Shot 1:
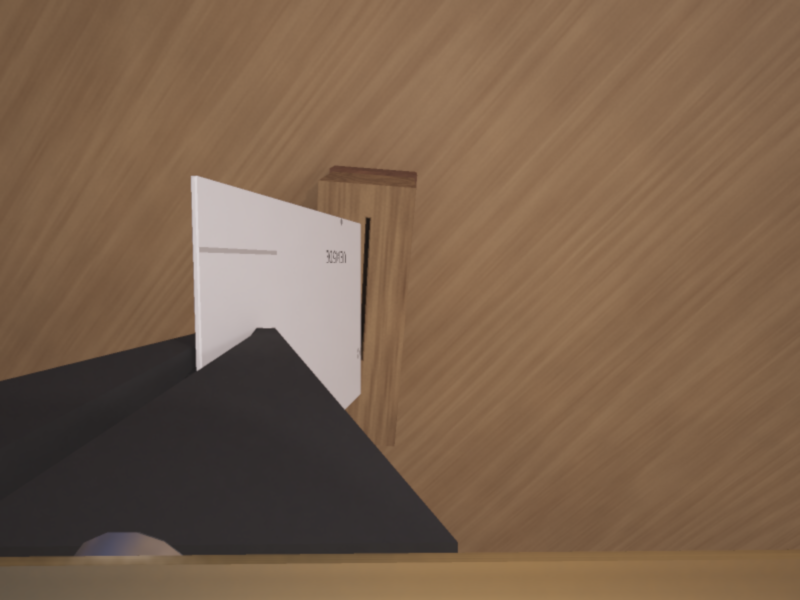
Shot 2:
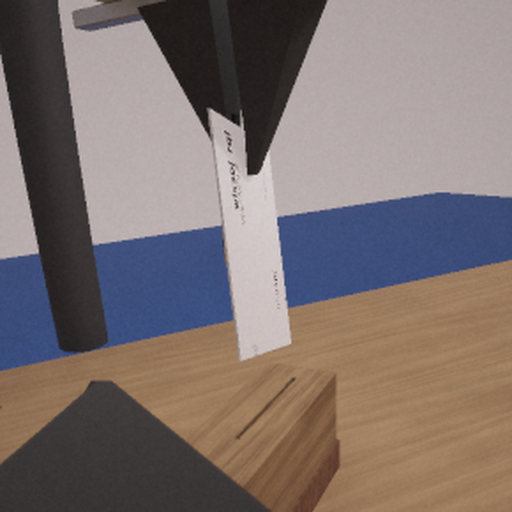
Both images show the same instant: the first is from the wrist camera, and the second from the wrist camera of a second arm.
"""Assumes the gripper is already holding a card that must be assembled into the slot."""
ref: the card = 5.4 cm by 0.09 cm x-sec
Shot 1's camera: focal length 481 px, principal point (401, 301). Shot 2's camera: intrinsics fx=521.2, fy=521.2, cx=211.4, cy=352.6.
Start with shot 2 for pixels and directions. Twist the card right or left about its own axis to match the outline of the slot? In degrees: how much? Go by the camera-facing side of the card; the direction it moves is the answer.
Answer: 5.3° left
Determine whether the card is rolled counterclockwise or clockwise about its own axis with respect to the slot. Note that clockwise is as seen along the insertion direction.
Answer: counterclockwise
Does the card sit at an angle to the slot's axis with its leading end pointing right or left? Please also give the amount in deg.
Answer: 4.0° right
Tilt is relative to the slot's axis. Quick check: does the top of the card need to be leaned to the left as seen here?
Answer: No.
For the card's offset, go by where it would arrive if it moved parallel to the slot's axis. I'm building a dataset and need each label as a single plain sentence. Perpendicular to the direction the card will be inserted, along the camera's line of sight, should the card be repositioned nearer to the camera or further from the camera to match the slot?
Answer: It should be repositioned nearer to the camera.
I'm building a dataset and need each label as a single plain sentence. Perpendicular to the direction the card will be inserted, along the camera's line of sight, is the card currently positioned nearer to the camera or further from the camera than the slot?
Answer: It is positioned further from the camera.
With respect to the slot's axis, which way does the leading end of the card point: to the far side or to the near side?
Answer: near side
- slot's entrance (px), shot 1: (363, 293)
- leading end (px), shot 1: (359, 309)
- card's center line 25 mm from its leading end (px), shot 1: (334, 319)
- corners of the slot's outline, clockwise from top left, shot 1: (365, 219), (370, 220), (362, 359), (358, 359)
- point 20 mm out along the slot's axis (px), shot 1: (359, 313)
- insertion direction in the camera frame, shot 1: [0.00, -0.34, 0.94]
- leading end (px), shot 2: (268, 351)
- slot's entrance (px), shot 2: (268, 404)
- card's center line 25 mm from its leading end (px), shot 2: (260, 288)
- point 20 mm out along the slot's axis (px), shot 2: (265, 359)
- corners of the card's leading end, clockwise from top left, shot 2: (240, 360), (288, 344), (290, 344), (242, 360)
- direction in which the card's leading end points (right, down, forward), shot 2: [0.13, 0.99, 0.07]
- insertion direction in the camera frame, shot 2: [0.09, 0.92, 0.38]
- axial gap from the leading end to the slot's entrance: 22 mm
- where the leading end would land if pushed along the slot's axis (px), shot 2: (270, 402)
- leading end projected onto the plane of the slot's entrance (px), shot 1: (364, 287)
